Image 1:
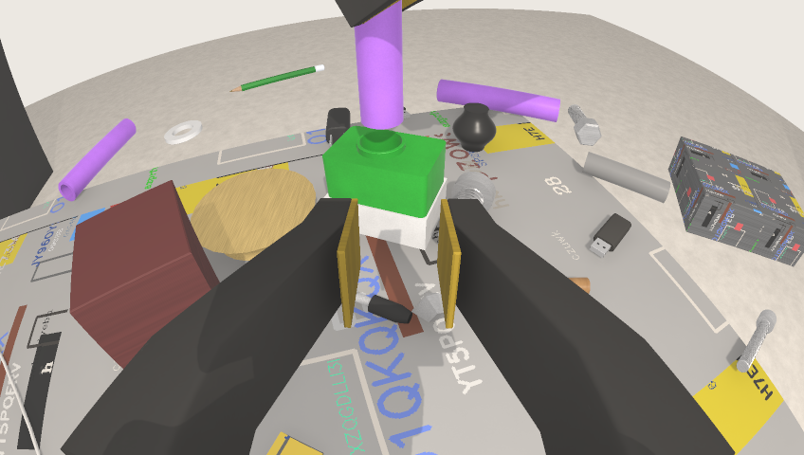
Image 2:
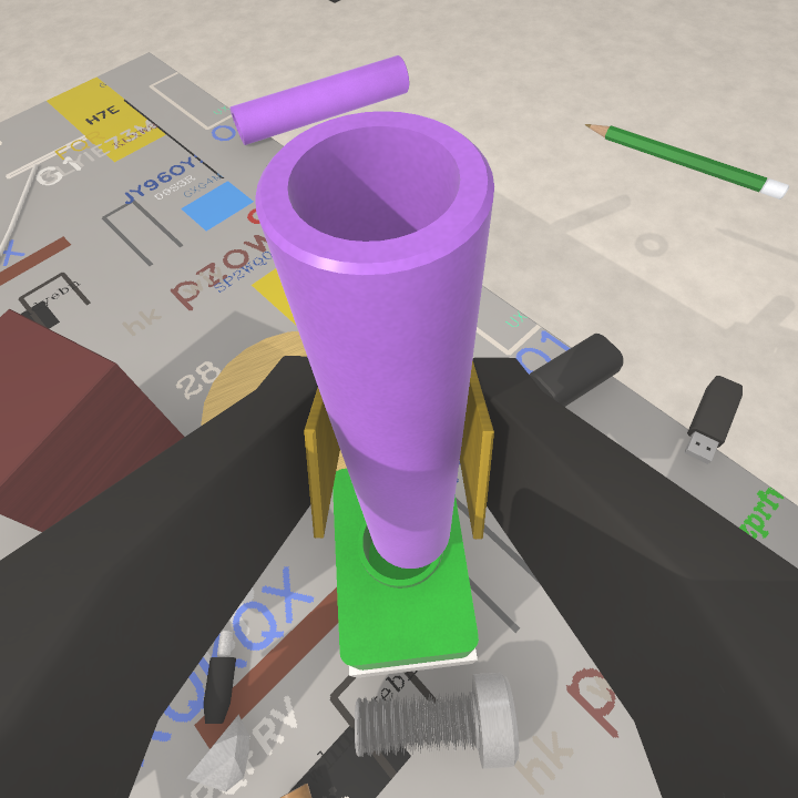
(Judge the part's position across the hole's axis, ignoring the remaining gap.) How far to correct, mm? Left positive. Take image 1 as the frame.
1.5 mm
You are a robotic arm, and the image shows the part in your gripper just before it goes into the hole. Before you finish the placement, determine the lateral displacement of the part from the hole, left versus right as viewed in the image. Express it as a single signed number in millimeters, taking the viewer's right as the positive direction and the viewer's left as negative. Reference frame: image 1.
+1.5 mm
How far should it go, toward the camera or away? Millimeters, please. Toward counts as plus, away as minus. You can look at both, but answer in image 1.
+3.8 mm
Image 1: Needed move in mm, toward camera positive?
3.8 mm
